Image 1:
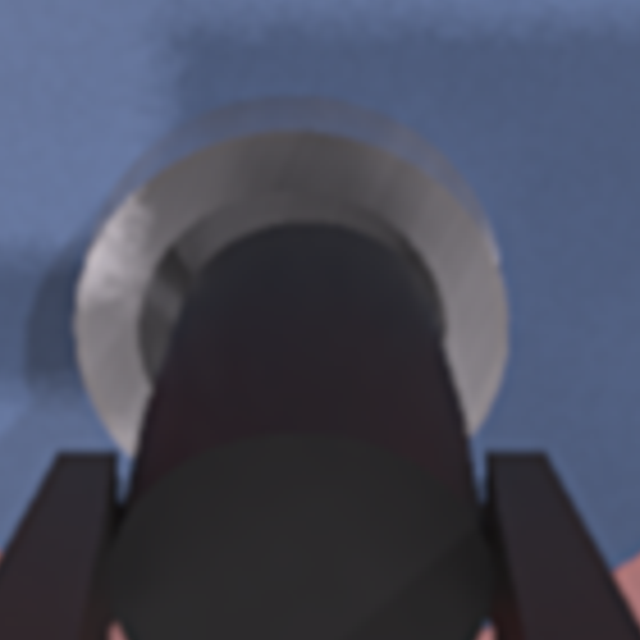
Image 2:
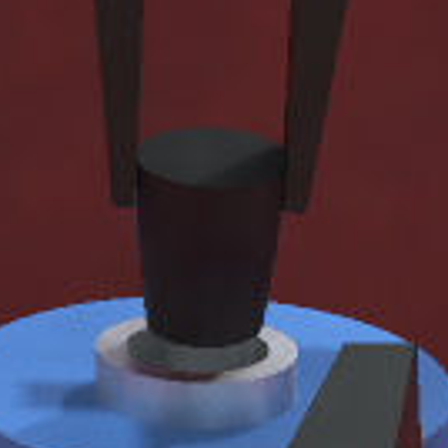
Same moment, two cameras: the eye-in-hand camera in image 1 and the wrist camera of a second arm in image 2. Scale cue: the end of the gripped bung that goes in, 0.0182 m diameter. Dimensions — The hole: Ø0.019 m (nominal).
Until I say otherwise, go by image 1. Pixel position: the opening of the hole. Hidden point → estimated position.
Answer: (292, 336)
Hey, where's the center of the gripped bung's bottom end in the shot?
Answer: (306, 334)
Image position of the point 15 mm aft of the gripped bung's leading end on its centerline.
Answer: (303, 484)
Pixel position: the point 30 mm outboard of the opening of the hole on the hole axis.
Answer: (289, 598)
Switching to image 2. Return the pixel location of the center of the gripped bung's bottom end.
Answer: (204, 320)
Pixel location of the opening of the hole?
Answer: (197, 347)
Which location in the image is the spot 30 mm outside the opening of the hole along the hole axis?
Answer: (207, 129)
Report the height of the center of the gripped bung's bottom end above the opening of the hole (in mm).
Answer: 3.2
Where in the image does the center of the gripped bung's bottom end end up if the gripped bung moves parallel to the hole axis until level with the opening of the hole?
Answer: (203, 343)
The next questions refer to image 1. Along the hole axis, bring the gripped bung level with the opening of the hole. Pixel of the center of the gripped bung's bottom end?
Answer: (306, 313)
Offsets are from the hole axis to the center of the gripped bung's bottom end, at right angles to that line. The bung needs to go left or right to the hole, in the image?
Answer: Left
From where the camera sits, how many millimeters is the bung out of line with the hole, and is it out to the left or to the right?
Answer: 0.9 mm, to the right
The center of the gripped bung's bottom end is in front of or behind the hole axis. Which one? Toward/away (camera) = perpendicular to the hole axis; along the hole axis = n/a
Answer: In front
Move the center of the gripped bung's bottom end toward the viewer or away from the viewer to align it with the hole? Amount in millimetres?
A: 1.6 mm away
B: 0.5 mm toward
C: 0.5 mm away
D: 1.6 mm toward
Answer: A
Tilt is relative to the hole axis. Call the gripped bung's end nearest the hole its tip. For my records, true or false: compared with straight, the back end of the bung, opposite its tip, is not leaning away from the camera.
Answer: False
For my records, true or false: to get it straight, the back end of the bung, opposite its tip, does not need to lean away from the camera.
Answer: True
